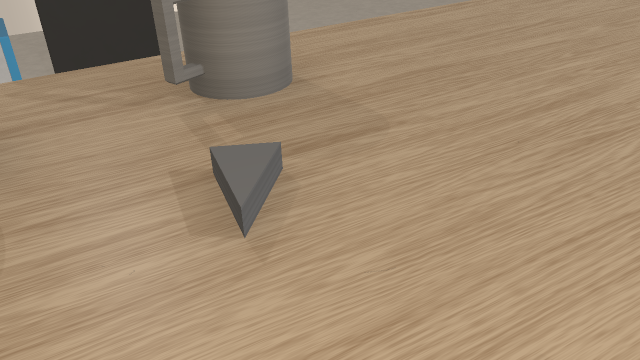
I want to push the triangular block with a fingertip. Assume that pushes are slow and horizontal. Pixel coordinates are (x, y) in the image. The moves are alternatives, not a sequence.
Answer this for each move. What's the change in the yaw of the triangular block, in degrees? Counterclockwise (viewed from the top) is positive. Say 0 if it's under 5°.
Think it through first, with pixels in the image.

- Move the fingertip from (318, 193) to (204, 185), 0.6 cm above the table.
Center of mass: (245, 176)
Looking along the push, its line passes 0.8 cm left of the center of mass.
Pushing on the left turns it clockwise.
Answer: -53

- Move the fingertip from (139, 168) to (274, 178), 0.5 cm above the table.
Center of mass: (245, 176)
Looking along the push, its line passes 0.6 cm left of the center of mass.
Pushing on the left turns it clockwise.
Answer: -66

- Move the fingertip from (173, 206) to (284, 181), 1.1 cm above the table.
Center of mass: (245, 176)
Looking along the push, its line passes 1.8 cm right of the center of mass.
Pushing on the right turns it counterclockwise.
Answer: 60

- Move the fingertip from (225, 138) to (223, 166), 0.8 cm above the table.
Center of mass: (245, 176)
Looking along the push, its line passes 1.3 cm right of the center of mass.
Pushing on the right turns it counterclockwise.
Answer: 23

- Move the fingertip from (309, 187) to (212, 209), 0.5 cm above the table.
Center of mass: (245, 176)
Looking along the push, its line passes 2.0 cm left of the center of mass.
Pushing on the left turns it clockwise.
Answer: -38
